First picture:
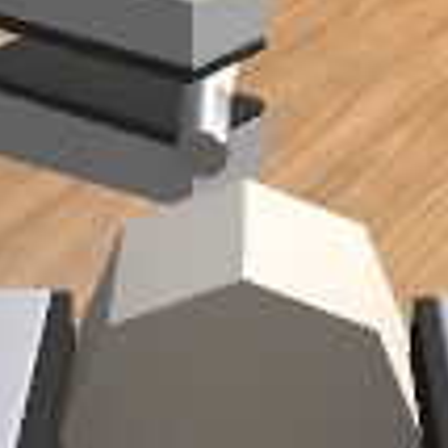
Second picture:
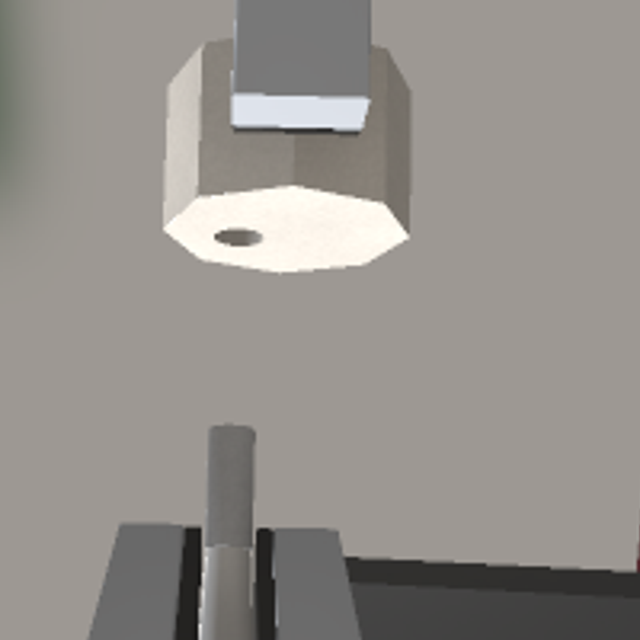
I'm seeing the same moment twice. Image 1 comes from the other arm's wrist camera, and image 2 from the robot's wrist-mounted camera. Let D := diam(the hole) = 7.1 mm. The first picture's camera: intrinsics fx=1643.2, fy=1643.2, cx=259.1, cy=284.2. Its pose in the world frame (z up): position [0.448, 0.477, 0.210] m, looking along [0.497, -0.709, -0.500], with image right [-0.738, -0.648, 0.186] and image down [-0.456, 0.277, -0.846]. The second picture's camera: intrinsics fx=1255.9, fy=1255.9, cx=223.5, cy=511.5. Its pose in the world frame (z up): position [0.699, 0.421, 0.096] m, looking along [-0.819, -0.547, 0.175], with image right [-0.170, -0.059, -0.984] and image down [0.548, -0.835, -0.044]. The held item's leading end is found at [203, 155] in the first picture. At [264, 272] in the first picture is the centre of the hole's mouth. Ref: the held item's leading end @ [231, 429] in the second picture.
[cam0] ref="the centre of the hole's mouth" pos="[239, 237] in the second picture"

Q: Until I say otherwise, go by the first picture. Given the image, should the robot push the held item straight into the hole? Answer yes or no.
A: No. Shift the held item 0.0072 m right. Then slide it straight in.
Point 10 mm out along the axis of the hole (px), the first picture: [264, 229]
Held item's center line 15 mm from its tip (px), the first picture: [206, 106]
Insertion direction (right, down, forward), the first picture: [0.00, 0.48, -0.88]
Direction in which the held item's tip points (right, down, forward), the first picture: [0.00, 0.48, -0.88]
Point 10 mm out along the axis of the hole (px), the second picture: [237, 306]
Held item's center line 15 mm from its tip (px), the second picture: [228, 541]
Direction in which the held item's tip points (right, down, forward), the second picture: [0.03, -0.99, 0.13]
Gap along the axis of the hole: 0.0289 m
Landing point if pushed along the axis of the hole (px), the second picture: [238, 219]
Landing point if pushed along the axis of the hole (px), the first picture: [194, 269]
